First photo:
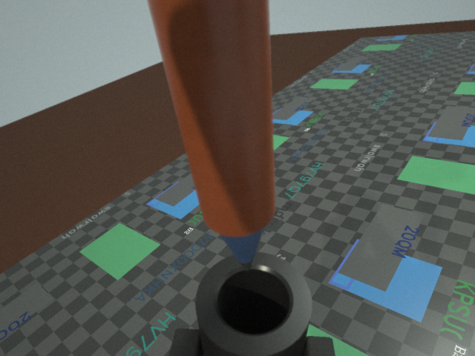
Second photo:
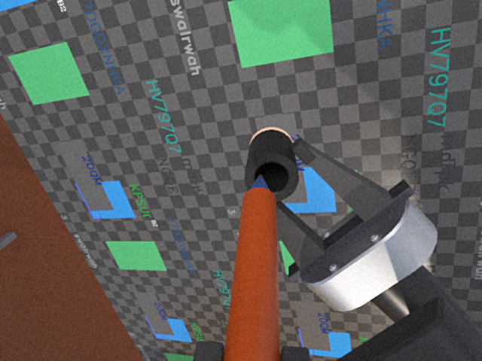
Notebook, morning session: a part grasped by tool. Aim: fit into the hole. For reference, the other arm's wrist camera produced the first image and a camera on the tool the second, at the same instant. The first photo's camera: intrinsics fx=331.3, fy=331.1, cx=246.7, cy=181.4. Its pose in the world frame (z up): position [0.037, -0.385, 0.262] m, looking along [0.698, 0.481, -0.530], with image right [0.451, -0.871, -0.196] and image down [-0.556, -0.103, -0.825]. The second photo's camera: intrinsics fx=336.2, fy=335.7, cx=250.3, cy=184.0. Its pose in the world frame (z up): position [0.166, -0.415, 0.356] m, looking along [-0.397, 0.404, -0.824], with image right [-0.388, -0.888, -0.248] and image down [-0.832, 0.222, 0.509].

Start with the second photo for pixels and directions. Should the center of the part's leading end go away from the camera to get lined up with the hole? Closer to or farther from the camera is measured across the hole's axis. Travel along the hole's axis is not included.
Yes

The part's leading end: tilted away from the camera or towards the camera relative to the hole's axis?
Towards

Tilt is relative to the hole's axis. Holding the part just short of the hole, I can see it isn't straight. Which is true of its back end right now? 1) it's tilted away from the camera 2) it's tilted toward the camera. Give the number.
1

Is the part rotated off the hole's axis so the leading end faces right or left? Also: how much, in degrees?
0°
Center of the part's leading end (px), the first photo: (247, 268)
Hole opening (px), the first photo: (253, 297)
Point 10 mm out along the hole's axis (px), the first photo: (253, 275)
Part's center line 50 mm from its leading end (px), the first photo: (226, 119)
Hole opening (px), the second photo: (271, 178)
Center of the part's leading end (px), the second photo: (260, 176)
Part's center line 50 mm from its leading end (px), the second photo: (257, 232)
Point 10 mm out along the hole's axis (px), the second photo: (271, 186)
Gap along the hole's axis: 4 mm
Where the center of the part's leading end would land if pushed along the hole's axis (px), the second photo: (260, 173)
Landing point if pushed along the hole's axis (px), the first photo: (247, 276)

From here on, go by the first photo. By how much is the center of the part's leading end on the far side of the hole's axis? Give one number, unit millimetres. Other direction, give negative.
7

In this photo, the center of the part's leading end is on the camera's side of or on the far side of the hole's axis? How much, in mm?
Far side, 7 mm
